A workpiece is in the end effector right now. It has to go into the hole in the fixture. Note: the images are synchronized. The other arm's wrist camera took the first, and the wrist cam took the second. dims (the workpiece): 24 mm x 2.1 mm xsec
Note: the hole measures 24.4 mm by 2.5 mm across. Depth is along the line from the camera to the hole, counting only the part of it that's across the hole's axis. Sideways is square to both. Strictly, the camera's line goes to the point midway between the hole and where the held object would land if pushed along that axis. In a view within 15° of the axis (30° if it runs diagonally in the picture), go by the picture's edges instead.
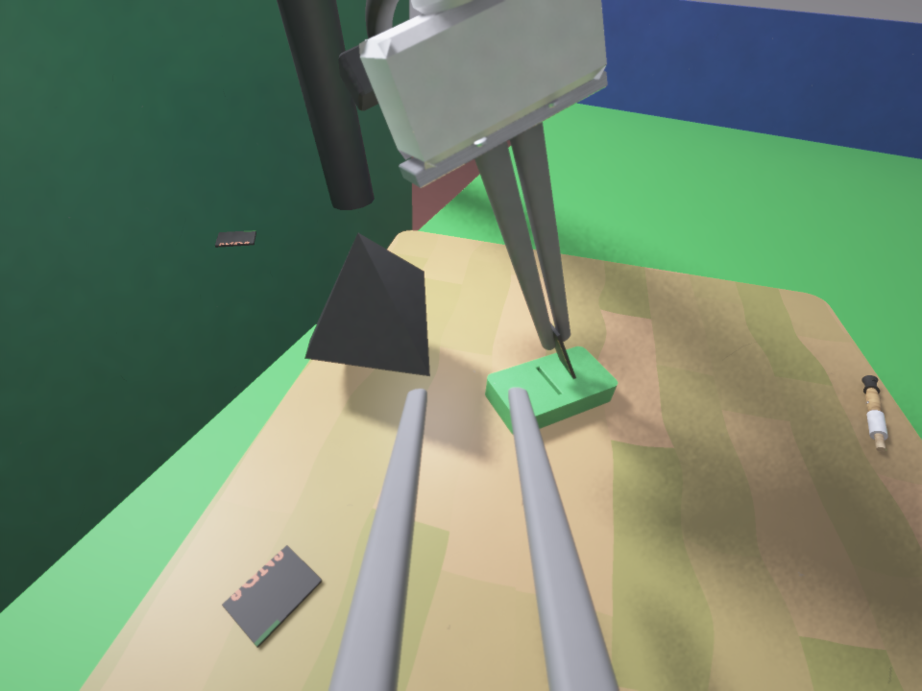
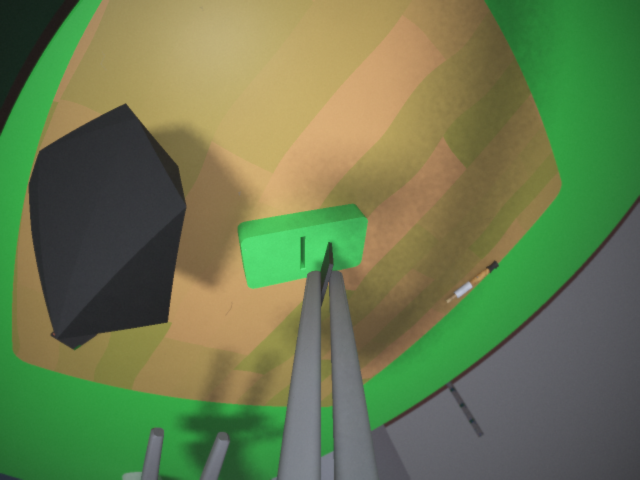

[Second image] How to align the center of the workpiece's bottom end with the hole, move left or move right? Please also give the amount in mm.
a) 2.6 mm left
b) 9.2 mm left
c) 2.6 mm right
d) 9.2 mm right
b
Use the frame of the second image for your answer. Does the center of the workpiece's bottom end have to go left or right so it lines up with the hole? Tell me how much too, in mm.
9.2 mm left
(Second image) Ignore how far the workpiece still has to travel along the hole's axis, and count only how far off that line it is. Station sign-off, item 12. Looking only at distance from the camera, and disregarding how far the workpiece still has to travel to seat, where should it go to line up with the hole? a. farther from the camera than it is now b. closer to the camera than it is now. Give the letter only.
b
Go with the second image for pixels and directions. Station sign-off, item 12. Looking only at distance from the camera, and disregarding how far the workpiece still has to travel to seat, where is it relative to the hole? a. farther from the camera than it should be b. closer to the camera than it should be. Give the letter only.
a
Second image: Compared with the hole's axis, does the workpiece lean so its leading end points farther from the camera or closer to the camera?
Farther
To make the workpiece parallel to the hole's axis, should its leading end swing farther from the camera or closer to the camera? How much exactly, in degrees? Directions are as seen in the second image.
27° closer
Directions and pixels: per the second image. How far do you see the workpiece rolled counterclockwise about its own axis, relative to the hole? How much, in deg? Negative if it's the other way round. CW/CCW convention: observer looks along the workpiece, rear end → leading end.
-15
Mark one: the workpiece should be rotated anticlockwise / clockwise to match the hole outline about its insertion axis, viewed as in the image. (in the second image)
anticlockwise
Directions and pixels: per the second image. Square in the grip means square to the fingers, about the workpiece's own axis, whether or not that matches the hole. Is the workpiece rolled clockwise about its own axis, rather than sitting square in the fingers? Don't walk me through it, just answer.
Yes
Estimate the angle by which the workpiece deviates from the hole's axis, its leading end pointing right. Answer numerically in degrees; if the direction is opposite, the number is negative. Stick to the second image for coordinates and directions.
11
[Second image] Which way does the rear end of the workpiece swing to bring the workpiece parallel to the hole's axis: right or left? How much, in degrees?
11° right
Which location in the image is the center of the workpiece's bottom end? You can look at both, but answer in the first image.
(567, 368)
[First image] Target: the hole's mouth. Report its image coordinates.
(549, 380)
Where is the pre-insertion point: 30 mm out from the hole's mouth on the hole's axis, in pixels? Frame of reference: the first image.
(559, 343)
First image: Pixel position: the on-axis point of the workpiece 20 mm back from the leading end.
(557, 342)
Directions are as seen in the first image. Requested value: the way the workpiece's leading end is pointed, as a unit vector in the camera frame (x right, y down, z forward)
[0.40, 0.79, 0.47]
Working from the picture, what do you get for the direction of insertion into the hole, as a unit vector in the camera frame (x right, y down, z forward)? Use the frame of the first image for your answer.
[-0.06, 0.75, 0.66]
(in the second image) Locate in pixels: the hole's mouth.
(303, 253)
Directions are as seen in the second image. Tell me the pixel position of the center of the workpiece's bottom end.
(324, 261)
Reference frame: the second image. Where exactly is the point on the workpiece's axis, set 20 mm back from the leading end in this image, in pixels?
(325, 275)
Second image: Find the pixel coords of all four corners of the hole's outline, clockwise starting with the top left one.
(301, 237), (305, 236), (305, 268), (301, 269)
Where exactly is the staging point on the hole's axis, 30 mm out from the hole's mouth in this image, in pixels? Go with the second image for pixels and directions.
(320, 290)
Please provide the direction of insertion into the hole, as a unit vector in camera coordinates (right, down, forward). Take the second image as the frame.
[-0.33, -0.60, 0.72]
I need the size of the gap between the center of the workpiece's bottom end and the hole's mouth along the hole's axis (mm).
7.6
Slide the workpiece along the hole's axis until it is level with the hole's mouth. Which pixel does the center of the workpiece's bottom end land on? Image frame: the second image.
(320, 252)
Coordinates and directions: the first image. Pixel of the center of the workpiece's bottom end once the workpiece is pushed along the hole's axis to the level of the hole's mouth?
(565, 377)
